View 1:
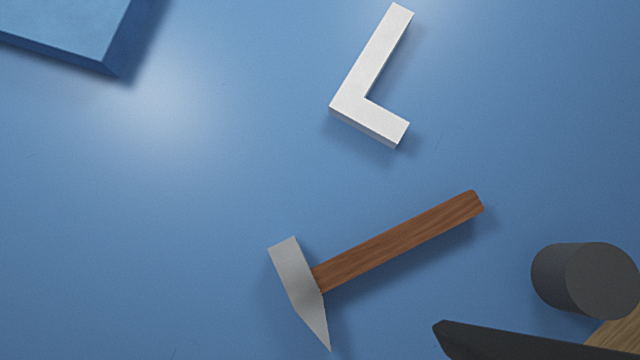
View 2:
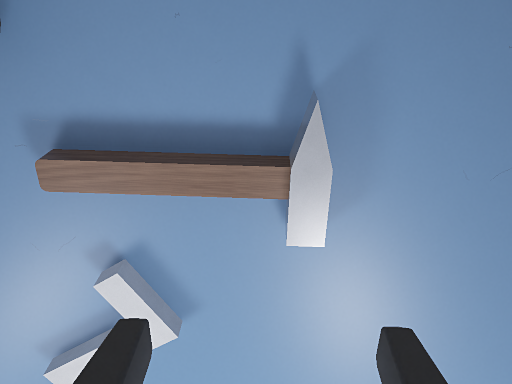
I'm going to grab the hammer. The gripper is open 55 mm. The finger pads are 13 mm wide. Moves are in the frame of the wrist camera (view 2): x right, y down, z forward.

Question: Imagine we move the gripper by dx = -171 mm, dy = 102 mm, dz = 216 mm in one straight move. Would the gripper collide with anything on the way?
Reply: No

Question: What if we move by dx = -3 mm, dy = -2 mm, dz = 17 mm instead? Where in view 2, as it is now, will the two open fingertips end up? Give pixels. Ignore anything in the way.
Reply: (154, 308) and (348, 315)

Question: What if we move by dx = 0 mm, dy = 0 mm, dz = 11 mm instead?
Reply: (161, 320) and (366, 327)

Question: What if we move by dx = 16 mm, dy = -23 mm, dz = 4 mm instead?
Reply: (218, 240) and (439, 246)
